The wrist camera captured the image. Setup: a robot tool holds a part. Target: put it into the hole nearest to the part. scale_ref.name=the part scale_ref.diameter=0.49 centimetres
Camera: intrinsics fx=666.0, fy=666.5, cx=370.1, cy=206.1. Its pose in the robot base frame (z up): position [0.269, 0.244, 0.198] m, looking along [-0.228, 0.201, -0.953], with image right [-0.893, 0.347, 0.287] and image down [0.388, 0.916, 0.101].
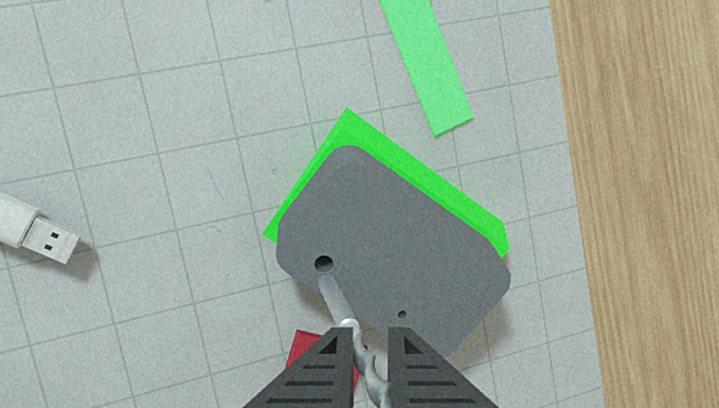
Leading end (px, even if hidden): [326, 282]
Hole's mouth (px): [324, 264]
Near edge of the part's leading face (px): [325, 275]
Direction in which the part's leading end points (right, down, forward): [-0.24, -0.25, 0.94]
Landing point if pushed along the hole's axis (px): [326, 281]
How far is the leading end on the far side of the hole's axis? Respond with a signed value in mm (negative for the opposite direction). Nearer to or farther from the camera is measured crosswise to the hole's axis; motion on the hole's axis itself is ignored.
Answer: 5
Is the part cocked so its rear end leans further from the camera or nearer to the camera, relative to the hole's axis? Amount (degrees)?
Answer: Nearer, 6°
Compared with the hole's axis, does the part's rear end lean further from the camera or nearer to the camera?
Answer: Nearer
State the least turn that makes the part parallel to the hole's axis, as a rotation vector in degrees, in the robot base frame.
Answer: [-4, 10, -1]
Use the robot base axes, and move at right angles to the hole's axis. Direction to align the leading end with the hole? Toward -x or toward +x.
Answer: -x
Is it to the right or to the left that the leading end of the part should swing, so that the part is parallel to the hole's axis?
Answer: Right
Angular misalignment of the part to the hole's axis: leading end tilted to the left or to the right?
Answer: Left
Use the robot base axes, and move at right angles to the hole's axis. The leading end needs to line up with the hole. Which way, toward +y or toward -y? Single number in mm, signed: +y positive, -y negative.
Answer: -5
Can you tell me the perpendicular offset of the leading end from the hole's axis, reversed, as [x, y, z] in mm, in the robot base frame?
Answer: [-1.0, -5.0, 1.2]
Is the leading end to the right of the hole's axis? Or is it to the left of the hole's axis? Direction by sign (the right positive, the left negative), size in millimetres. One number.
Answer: 0
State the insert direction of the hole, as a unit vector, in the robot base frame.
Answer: [-0.26, -0.18, -0.95]
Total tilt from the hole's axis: 10°
